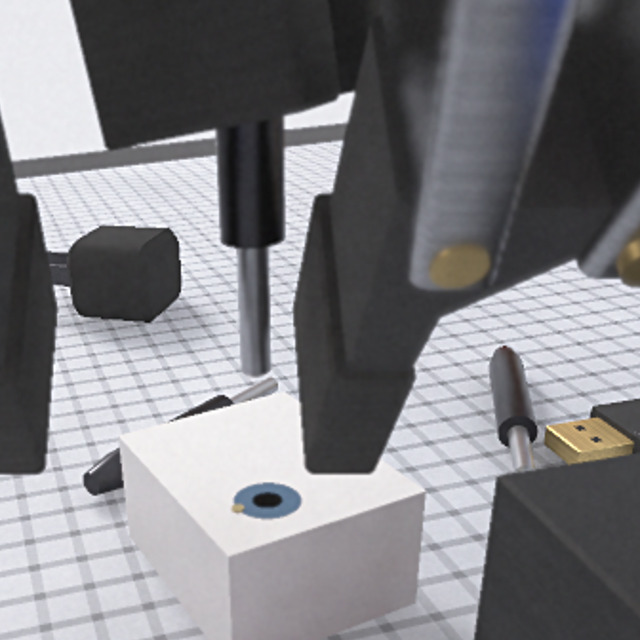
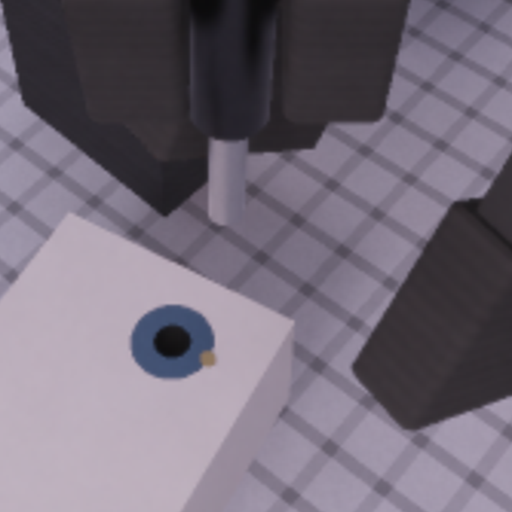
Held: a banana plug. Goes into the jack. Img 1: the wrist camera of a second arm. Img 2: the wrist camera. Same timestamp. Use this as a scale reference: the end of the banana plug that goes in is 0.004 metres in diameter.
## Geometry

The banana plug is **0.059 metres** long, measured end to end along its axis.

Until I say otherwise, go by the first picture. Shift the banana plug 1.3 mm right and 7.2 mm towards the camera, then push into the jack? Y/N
No. That move goes the wrong way. Shift the banana plug 1.3 mm right and 7.2 mm away from the camera. Then push it straight in.
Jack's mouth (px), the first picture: (267, 500)
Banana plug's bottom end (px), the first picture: (256, 373)
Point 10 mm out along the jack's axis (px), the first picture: (266, 443)
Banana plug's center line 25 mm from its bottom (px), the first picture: (251, 179)
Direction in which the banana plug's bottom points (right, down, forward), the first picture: [0.07, 0.84, 0.53]
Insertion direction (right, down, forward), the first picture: [0.07, 0.86, 0.51]
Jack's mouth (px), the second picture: (172, 341)
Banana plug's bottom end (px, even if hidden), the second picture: (225, 213)
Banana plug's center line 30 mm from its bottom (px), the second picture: (232, 26)
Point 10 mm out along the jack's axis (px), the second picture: (168, 301)
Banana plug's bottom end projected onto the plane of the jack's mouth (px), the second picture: (227, 322)
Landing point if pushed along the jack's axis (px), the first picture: (259, 526)
